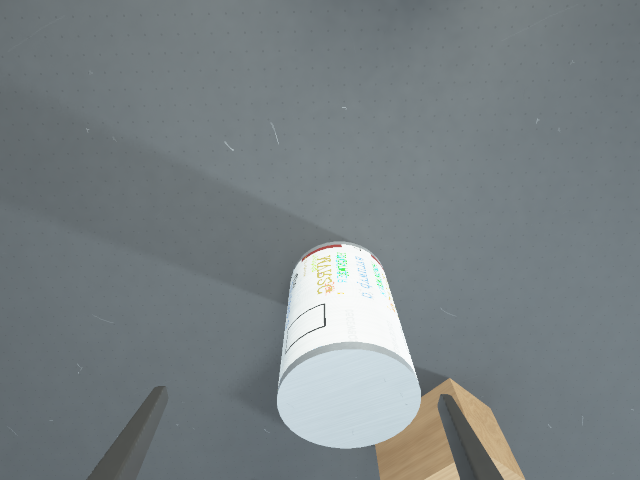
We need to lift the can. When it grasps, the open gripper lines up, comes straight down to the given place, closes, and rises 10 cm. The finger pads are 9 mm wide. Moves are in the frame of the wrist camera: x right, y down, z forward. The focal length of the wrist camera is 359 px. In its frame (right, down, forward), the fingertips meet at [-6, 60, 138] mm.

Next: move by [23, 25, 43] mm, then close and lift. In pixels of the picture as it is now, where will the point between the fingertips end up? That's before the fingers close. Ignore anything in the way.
[353, 409]

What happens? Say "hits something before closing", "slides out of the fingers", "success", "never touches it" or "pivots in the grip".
never touches it
